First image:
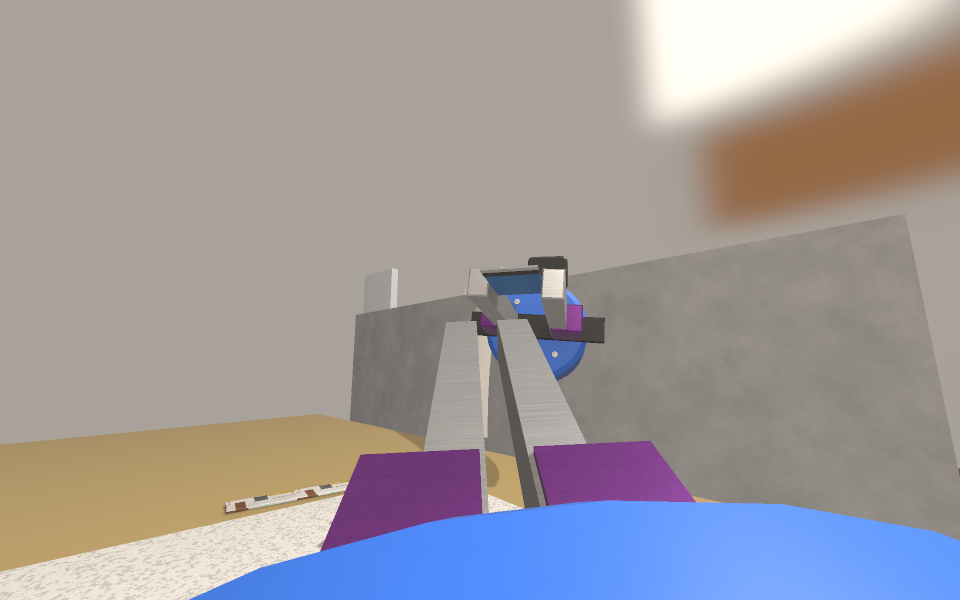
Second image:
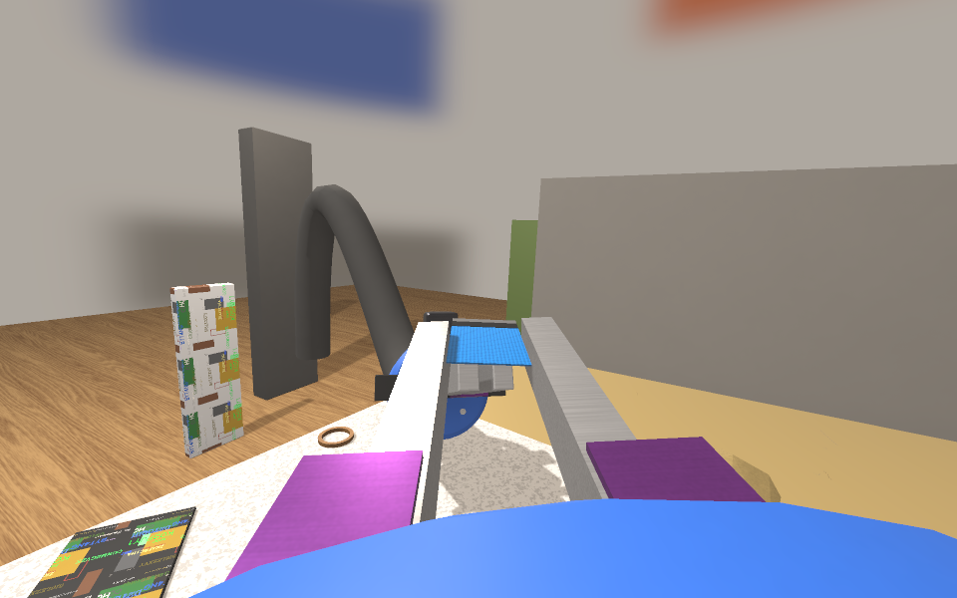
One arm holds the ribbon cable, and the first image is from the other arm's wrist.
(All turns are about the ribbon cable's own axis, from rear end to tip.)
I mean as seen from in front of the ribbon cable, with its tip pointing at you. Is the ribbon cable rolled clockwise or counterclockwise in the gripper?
counterclockwise
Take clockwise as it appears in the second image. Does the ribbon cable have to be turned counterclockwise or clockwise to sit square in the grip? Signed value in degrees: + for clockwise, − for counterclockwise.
-5
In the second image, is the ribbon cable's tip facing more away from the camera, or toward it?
away
